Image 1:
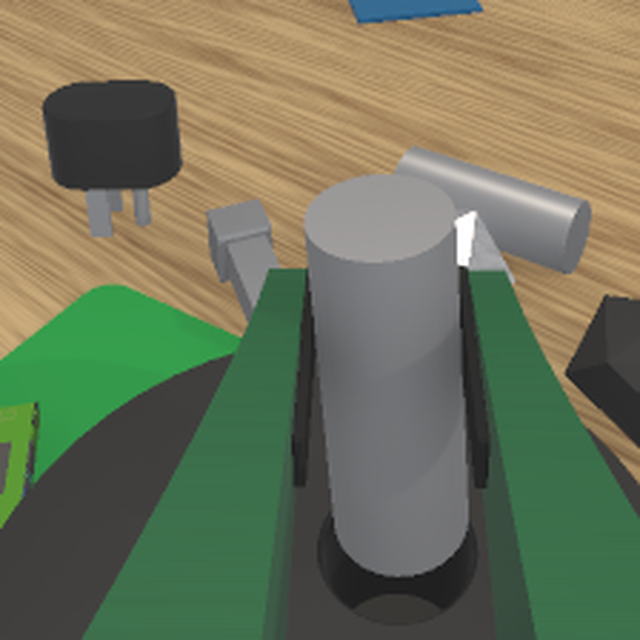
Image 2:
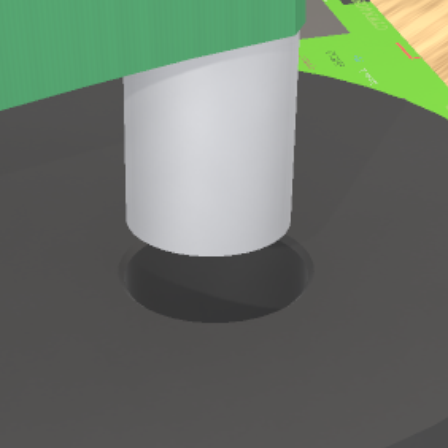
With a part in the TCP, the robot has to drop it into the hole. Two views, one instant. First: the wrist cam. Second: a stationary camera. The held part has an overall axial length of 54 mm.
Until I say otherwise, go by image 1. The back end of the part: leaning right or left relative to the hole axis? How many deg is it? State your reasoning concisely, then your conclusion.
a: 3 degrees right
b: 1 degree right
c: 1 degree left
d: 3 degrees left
Tip at (401, 514)
50 mm back along its center line: (381, 242)
If it were straight, that would be at (400, 248)
The difference has a component of 18.6 px left
At about 7.24 px/mm, that's 18.6 / 7.24 = 2.6 mm
Its back end leans asin(2.6 / 50) = 3° that way, so its tip points right
Answer: d

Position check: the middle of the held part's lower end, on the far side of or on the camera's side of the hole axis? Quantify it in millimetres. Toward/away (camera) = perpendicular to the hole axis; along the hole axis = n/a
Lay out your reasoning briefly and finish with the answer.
Image 1: tip at (401, 514), hole at (397, 546)
Image 2: tip at (208, 217), hole at (216, 268)
Let g be the gap along the axis, d the offset away from image 1's camera, and s the offset to the right in image 1
s ≈ 0.6 mm
In image 1 it looks 4.3 mm out along the axis: 0.62 g + 0.79 d = 4.3
In image 2 it looks 6.5 mm out along the axis: 0.85 g + 0.01 d - 0.53 s = 6.5
Solving: g = 8.0 mm, d = -0.9 mm
Answer: Camera's side, 0.9 mm

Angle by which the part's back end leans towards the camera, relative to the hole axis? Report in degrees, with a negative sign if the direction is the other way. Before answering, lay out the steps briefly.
If it were straight, the part would be seen about 40° from end-on
It's seen about 41° from end-on
Its back end leans 41 - 40 = 1° away from the camera, so its tip points towards the camera
Answer: -1
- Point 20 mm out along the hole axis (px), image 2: (214, 129)
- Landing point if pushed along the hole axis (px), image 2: (209, 271)
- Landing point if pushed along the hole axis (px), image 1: (401, 551)
